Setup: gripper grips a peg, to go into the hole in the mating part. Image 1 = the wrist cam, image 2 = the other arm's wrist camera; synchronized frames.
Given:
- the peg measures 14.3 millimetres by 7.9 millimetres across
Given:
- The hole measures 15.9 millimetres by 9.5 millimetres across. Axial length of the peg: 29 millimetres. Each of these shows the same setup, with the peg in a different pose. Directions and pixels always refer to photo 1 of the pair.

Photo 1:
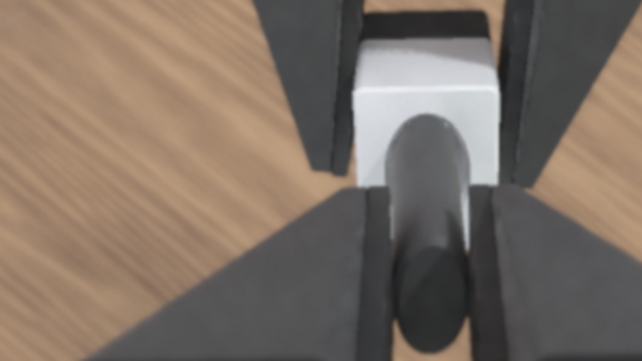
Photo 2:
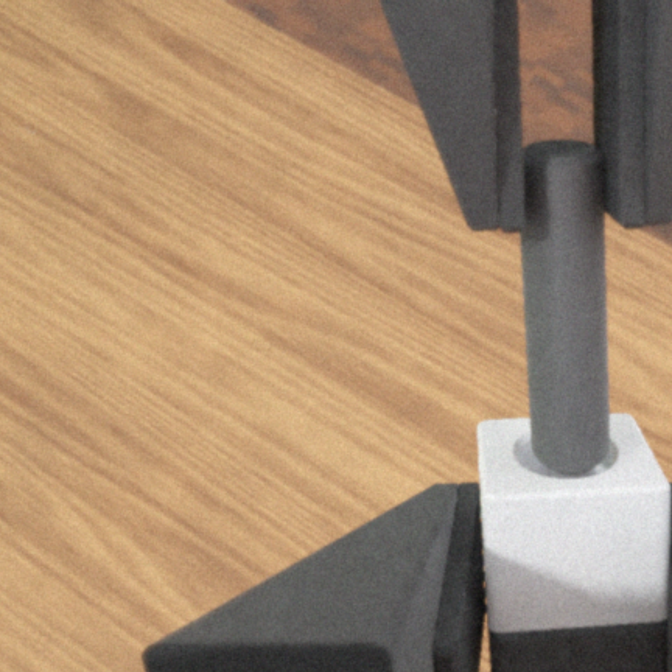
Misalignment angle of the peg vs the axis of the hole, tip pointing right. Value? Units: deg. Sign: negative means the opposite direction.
-1
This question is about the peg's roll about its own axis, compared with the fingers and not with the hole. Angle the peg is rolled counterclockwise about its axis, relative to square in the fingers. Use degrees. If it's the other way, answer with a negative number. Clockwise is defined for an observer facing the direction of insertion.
-3
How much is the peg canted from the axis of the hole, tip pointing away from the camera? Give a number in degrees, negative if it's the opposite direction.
4
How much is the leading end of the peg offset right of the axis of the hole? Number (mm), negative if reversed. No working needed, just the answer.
-0.4
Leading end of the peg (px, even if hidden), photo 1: (424, 164)

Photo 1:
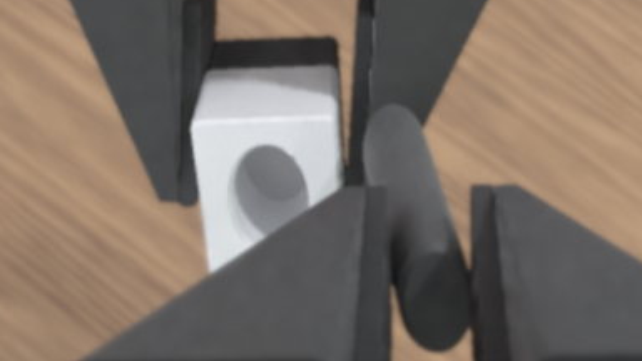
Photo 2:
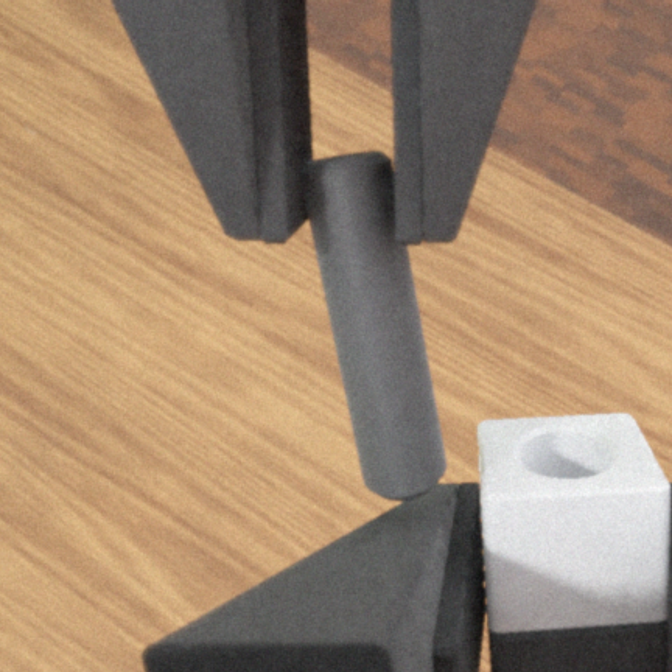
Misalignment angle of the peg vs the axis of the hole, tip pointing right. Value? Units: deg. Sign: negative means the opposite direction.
-7
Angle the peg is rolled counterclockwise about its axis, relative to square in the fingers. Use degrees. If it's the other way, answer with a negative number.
4
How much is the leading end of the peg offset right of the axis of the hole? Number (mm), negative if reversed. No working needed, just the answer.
15.0
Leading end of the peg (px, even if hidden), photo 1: (395, 152)

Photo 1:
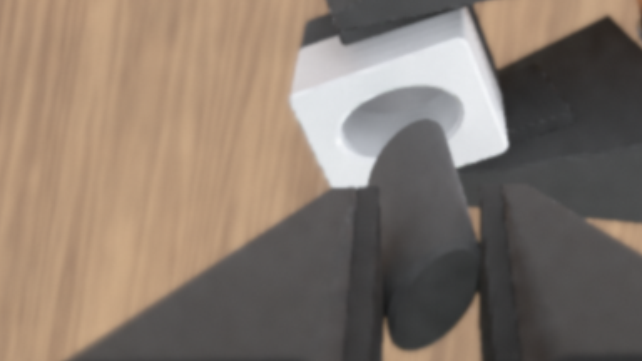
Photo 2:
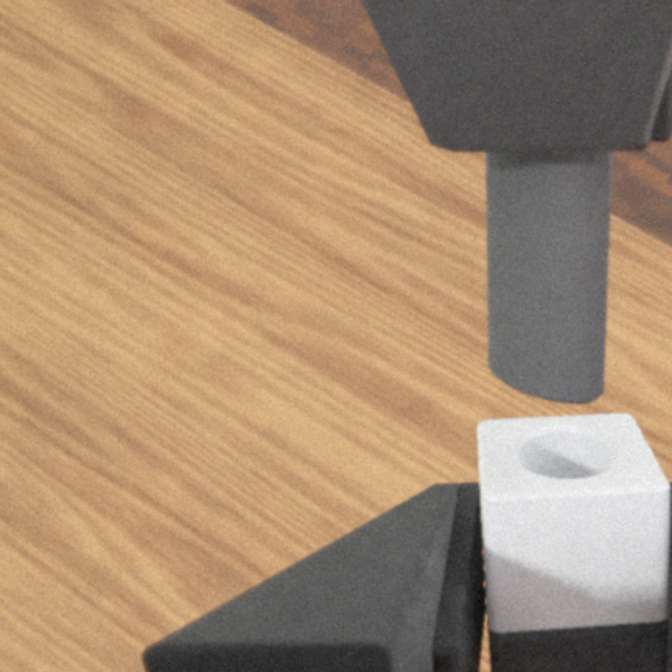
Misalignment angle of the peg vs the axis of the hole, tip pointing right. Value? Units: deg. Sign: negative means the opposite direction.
-6
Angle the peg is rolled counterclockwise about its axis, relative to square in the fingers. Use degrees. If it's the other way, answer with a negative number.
-30
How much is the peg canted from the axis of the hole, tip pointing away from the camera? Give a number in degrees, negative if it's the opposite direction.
4
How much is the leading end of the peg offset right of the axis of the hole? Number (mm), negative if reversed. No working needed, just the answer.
0.9
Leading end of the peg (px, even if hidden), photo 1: (405, 165)

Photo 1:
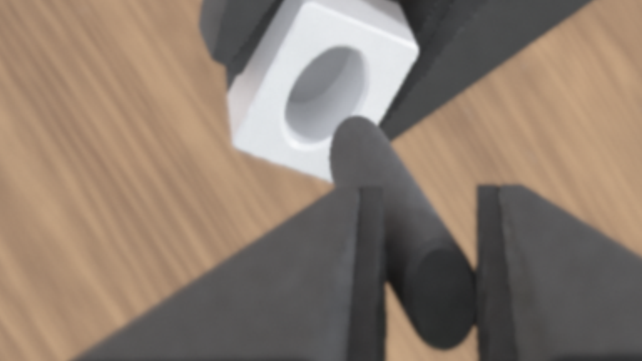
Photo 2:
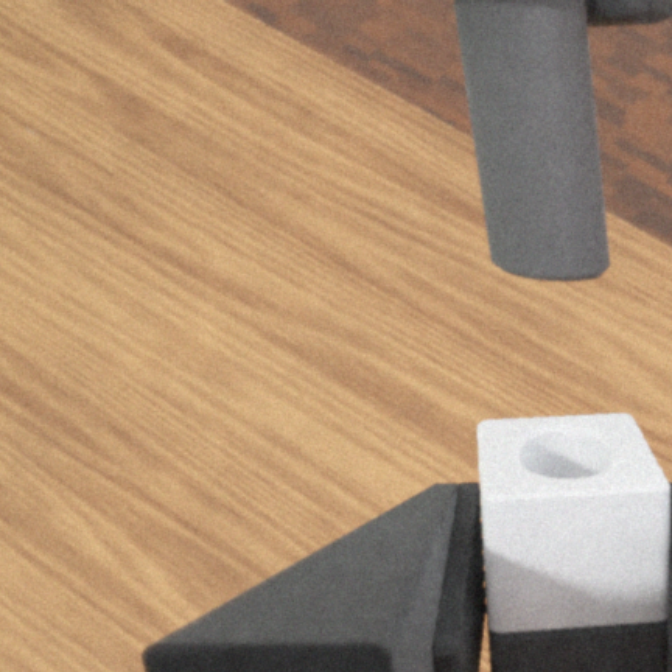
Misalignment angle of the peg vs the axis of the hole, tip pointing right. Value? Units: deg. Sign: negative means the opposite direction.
-8
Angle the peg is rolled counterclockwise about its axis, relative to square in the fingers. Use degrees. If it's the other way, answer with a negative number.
9
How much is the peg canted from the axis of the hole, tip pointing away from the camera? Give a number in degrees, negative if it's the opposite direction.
1
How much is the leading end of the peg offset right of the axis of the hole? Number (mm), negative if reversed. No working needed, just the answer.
2.2
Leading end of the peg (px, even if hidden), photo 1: (360, 163)

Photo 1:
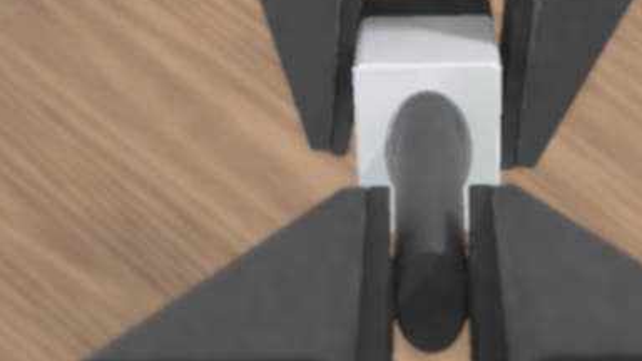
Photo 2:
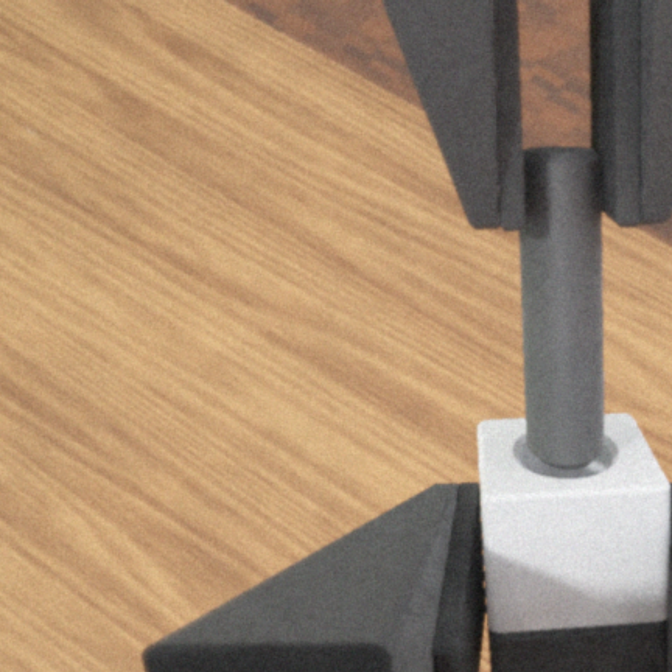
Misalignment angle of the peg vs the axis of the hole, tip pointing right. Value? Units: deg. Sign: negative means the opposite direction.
0
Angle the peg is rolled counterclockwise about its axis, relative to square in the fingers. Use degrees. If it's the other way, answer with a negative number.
0
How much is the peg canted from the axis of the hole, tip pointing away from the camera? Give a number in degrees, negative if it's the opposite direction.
0
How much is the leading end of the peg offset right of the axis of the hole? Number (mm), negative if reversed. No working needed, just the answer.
0.0
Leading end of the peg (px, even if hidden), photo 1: (428, 152)
